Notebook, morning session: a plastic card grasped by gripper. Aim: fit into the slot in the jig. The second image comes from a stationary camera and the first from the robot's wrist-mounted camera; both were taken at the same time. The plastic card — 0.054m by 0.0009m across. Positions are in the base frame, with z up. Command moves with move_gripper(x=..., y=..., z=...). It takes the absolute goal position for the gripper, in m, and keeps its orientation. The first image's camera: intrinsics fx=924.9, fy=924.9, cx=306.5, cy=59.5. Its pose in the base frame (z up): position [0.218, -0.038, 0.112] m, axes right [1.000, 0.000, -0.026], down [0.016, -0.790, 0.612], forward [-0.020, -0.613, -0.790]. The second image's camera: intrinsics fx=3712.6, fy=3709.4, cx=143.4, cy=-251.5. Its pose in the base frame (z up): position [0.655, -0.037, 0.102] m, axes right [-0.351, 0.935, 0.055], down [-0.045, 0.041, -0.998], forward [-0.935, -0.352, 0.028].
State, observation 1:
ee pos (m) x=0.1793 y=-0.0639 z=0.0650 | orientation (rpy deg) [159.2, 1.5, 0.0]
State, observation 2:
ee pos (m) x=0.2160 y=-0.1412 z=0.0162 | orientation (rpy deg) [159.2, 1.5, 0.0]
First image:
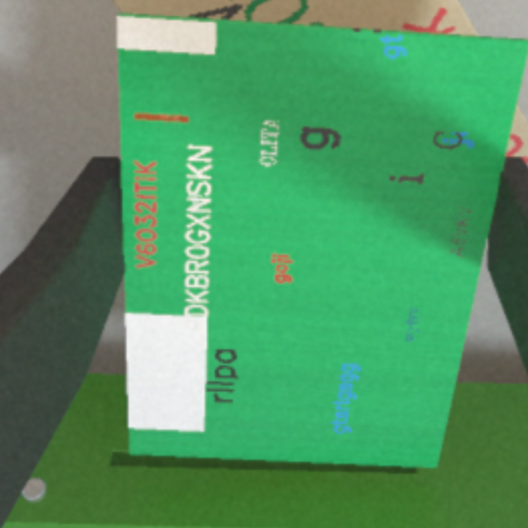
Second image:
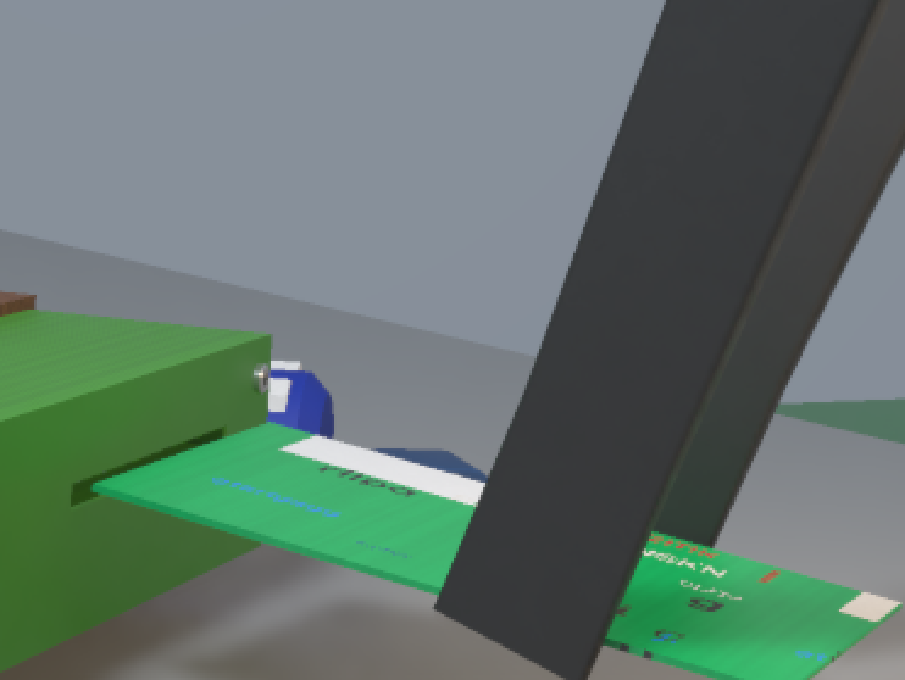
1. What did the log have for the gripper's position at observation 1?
x=0.1793 y=-0.0639 z=0.0650

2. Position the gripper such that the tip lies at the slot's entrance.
move_gripper(x=0.2120, y=-0.1467, z=0.0136)
